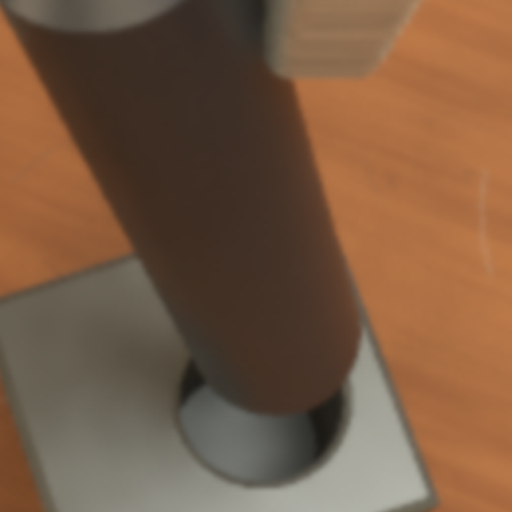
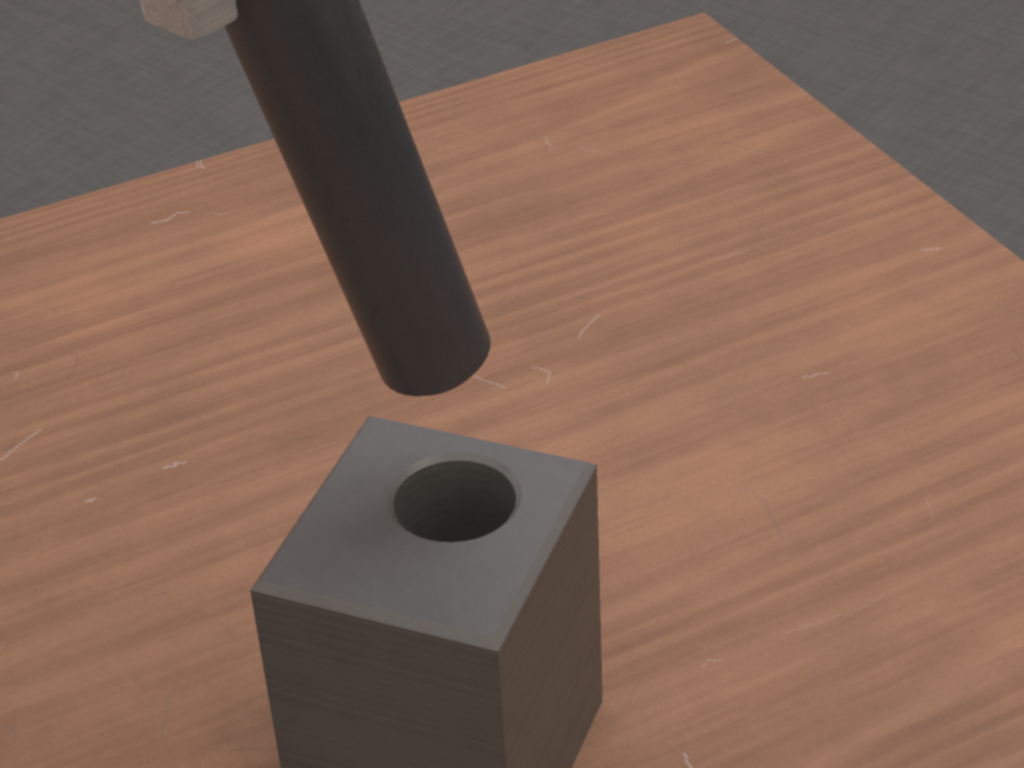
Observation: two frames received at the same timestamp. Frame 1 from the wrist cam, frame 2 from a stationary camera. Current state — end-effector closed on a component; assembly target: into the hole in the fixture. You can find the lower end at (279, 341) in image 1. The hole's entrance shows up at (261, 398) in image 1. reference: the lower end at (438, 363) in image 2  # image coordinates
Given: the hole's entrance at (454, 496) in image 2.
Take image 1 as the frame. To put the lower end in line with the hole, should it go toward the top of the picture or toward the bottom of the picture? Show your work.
Lower end at (279, 341), hole at (261, 398)
Gap along the axis ≈ 29.2 mm
Pushed straight in, it lands at (261, 389)
Its miss has a component of 8.7 px toward the top of the picture
Scale that way ≈ 7.49 px/mm
Offset = 8.7 / 7.49 = 1.2 mm
Answer: Down
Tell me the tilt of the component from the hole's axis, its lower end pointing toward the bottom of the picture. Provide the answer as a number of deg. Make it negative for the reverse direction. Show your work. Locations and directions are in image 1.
Lower end at (279, 341)
50 mm back along its center line: (205, 161)
If it were straight, that would be at (323, 220)
The difference has a component of 64.4 px toward the top of the picture
At about 10.5 px/mm, that's 64.4 / 10.5 = 6.1 mm
Its tail end leans asin(6.1 / 50) = 7° that way, so its lower end points toward the bottom of the picture
Answer: +7
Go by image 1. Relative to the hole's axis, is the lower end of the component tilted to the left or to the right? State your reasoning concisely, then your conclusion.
Lower end at (279, 341)
50 mm back along its center line: (205, 161)
If it were straight, that would be at (323, 220)
The difference has a component of 115.3 px to the left
At about 10.97 px/mm, that's 115.3 / 10.97 = 10.5 mm
Its tail end leans asin(10.5 / 50) = 12° that way, so its lower end points to the right
Answer: Right
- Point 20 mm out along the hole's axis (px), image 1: (273, 367)
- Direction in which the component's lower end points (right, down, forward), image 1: [0.21, 0.36, 0.91]
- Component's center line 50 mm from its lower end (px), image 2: (341, 129)
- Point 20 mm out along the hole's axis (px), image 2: (447, 408)
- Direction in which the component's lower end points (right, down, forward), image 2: [0.27, 0.70, 0.66]
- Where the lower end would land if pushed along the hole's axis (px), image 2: (449, 493)
